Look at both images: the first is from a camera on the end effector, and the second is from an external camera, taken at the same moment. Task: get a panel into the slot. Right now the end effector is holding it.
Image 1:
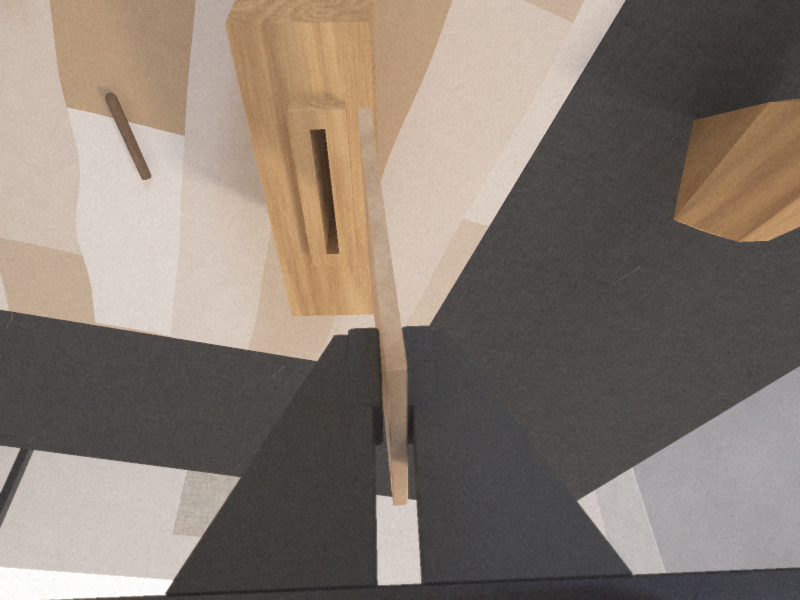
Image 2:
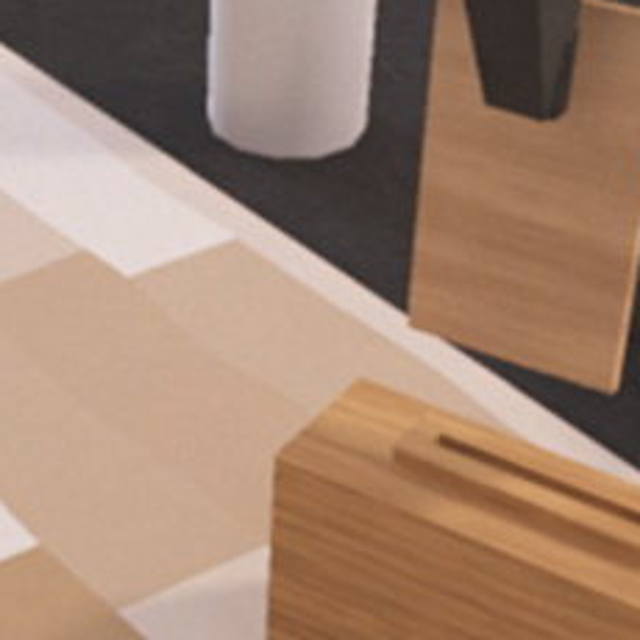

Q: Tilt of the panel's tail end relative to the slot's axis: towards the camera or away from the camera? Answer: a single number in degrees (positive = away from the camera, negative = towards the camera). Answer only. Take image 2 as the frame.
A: +5
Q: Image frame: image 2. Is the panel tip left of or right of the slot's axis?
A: left
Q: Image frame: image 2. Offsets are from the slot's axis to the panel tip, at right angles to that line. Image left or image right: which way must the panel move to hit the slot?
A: Image right
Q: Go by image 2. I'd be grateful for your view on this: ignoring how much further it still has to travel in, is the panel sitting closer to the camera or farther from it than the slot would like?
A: farther
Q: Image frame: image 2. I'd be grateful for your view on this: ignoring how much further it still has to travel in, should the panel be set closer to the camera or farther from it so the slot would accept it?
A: closer
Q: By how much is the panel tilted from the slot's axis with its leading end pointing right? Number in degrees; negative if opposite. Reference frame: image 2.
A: +1
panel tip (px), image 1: (368, 188)
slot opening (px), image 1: (326, 198)
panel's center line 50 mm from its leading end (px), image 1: (383, 319)
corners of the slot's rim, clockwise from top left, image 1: (309, 129), (325, 129), (339, 253), (326, 253)
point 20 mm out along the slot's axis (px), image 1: (322, 239)
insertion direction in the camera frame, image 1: [-0.02, -0.75, 0.66]
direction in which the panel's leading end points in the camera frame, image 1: [-0.10, -0.72, 0.69]
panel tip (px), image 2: (509, 357)
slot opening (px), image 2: (538, 478)
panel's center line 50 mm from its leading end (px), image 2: (537, 145)
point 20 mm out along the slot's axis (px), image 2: (550, 404)
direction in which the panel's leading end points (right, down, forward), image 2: [-0.05, 0.83, 0.55]
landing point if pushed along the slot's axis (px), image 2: (500, 419)
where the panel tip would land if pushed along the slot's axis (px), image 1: (369, 154)
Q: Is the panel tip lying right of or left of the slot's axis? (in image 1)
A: right
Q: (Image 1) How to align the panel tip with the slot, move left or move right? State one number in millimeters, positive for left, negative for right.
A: +12.9
